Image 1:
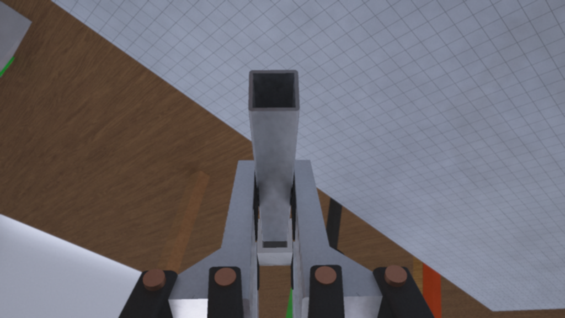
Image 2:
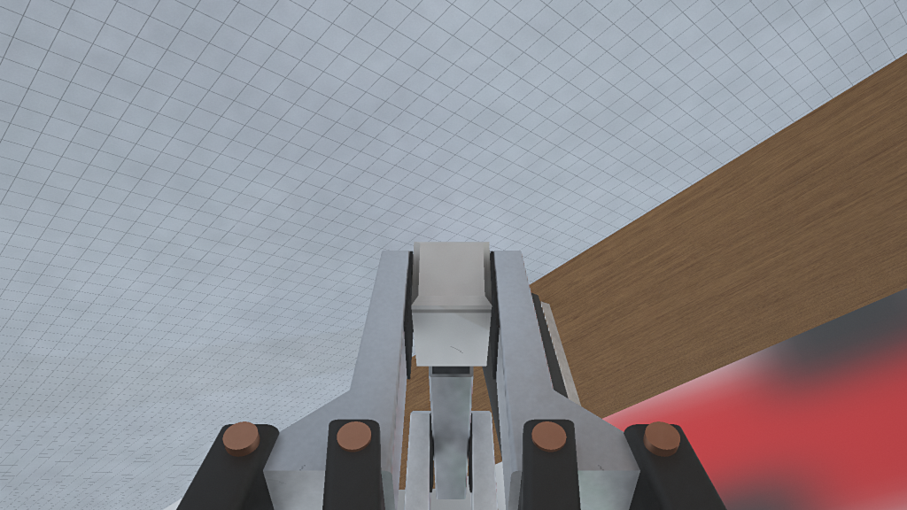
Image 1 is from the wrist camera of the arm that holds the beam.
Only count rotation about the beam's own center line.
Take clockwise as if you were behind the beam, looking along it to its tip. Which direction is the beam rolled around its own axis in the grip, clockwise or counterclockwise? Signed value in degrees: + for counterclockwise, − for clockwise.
0.0
